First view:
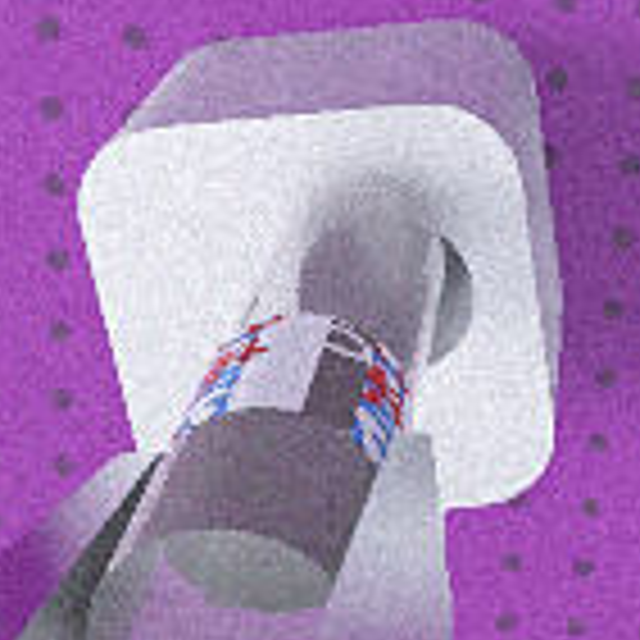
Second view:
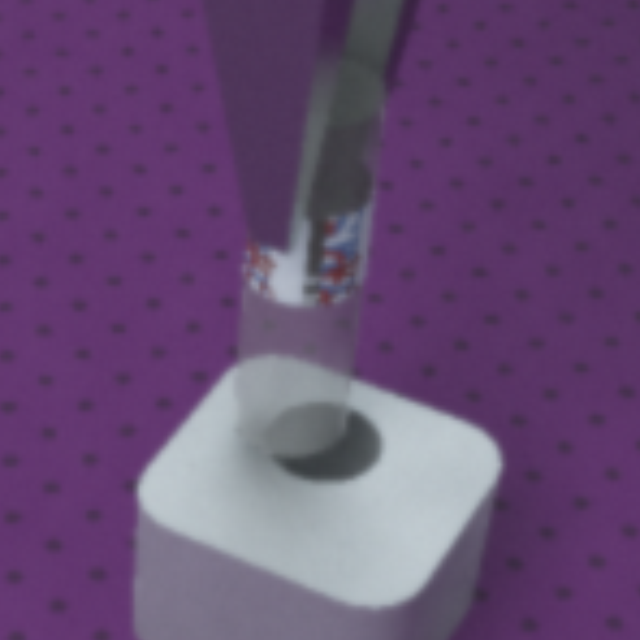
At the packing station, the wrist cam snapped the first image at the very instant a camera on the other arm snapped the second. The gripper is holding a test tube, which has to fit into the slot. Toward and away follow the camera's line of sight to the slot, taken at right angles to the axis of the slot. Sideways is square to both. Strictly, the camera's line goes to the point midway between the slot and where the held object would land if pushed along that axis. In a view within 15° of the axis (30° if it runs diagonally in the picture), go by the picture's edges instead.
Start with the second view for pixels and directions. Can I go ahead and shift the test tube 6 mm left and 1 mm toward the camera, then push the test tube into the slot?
No. That move goes the wrong way. Move the test tube 6 mm right and 1 mm toward the camera. Then slide it straight in.
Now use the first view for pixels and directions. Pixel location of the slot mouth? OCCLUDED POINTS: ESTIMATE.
(386, 297)
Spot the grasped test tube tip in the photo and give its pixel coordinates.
(359, 259)
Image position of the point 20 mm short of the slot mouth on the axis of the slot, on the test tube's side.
(355, 397)
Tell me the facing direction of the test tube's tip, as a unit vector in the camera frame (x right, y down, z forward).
[-0.05, -0.35, 0.93]
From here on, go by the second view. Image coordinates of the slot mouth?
(323, 441)
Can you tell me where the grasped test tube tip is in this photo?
(289, 423)
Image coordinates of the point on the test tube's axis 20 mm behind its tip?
(299, 320)
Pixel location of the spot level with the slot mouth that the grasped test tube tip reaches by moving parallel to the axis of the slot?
(287, 434)
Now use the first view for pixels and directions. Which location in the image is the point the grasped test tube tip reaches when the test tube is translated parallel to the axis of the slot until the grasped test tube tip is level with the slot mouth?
(362, 249)
